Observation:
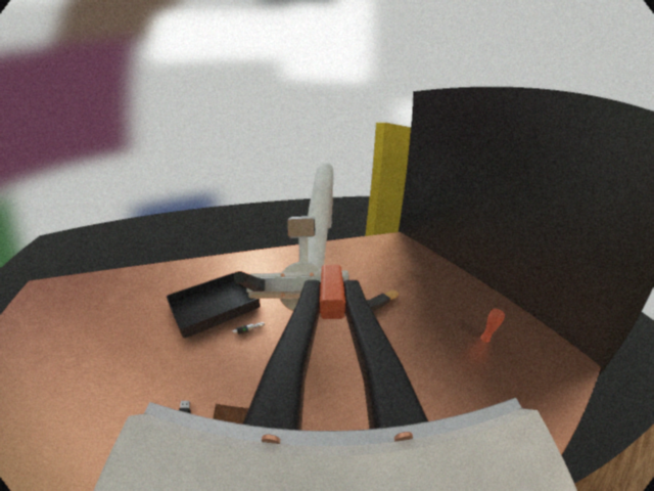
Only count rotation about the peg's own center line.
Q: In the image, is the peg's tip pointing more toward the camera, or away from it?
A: away

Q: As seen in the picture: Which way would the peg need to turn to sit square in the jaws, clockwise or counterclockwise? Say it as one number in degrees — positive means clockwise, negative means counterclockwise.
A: 1
